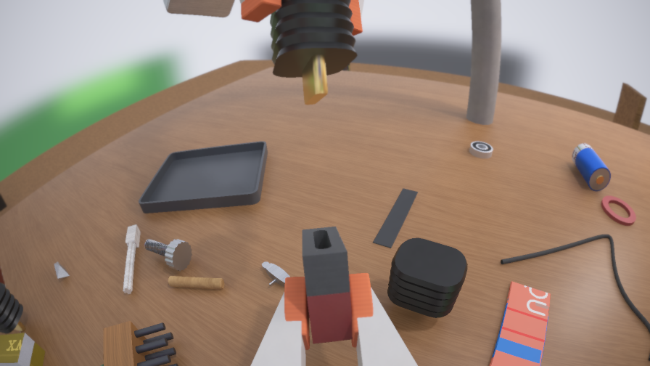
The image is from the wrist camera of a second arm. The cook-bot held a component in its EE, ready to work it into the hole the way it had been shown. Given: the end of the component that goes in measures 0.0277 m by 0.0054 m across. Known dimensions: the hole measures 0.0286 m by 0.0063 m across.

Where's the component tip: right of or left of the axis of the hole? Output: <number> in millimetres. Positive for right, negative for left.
+2.6
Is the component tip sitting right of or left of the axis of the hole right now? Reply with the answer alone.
Right
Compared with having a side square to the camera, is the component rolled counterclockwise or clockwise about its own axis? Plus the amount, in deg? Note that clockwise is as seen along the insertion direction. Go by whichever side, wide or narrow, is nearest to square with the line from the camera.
Counterclockwise, 13°
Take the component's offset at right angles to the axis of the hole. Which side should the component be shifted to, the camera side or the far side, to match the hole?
The camera side, 6.2 mm.
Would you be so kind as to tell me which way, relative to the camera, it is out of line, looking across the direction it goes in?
Away from the camera
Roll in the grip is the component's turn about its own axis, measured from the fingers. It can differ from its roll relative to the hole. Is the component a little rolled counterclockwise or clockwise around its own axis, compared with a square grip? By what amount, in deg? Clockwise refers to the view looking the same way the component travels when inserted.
Clockwise, 30°
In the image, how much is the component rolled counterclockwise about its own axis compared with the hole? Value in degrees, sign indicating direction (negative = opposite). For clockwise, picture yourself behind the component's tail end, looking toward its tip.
+10
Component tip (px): [315, 99]
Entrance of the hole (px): [321, 238]
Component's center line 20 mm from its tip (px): [311, 55]
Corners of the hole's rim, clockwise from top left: [312, 231], [326, 229], [332, 247], [315, 249]
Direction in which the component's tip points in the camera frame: [0.09, 0.99, 0.10]
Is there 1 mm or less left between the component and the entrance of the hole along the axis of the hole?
No
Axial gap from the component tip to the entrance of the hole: 58.6 mm
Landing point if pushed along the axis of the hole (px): [327, 234]
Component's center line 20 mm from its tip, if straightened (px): [311, 55]
